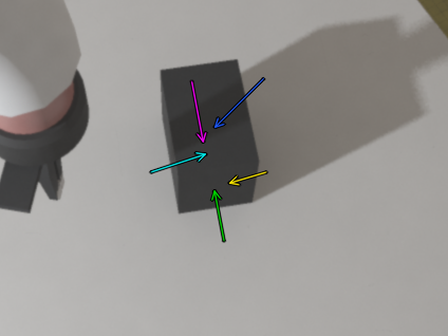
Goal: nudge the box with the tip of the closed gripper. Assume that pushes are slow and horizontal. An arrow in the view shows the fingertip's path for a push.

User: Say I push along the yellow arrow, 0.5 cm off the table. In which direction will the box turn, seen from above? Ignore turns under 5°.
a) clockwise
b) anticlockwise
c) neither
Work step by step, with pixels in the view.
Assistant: The push goes from (266, 172) to (229, 183).
In the view, it goes mostly left.
The center of mass is at (207, 138). Projected to the push's height, it's at (206, 157).
The push's line passes below the center of mass.
Pushing left, below the center of mass, turns it clockwise.
Answer: a
